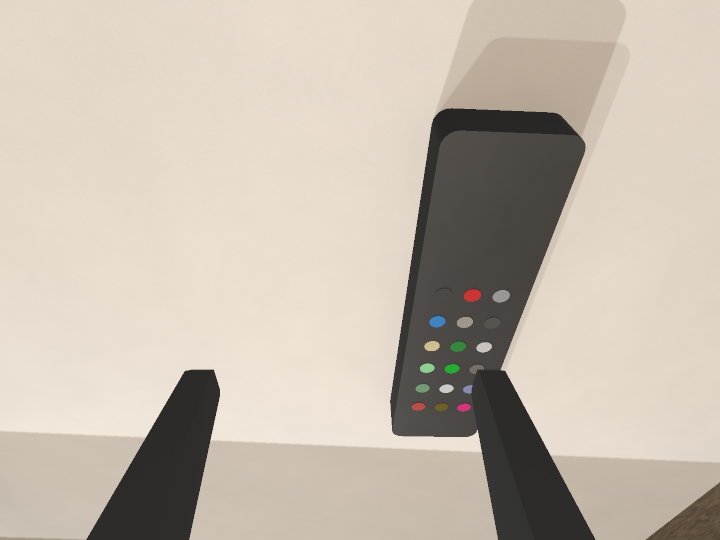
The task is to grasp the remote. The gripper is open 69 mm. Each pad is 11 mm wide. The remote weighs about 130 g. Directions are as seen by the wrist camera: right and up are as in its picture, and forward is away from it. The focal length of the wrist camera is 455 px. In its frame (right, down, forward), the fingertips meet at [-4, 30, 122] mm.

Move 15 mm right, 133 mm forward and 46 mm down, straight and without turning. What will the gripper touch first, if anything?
The remote
